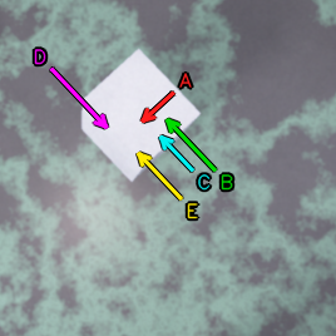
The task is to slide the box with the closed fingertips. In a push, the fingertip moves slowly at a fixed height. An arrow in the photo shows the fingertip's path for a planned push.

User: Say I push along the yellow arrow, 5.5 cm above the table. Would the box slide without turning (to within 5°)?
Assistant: No.
